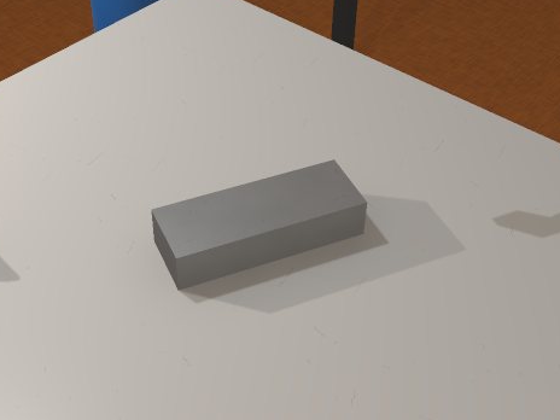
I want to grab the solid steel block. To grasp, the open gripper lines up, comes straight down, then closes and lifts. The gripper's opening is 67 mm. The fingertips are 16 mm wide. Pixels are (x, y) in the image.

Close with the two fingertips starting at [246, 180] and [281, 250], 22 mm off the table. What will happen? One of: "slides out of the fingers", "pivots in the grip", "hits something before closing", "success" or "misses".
success
